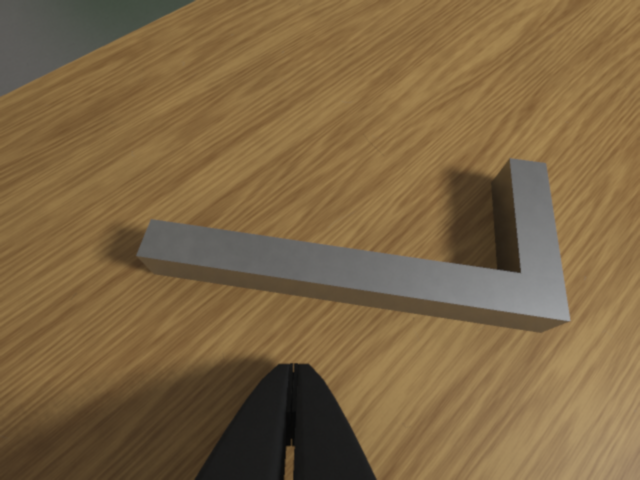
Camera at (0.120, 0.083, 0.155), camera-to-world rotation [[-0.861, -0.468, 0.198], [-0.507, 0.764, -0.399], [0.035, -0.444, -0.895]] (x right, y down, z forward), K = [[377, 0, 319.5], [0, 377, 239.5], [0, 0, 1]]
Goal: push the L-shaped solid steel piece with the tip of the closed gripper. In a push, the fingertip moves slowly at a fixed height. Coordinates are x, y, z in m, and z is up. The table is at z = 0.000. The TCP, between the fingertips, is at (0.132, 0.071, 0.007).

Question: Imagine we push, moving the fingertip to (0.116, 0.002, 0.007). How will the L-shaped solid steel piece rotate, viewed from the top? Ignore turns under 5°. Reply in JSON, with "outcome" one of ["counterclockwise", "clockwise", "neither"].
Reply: {"outcome": "neither"}

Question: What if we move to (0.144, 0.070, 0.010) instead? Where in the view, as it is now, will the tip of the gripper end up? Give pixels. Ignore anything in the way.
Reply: (267, 356)
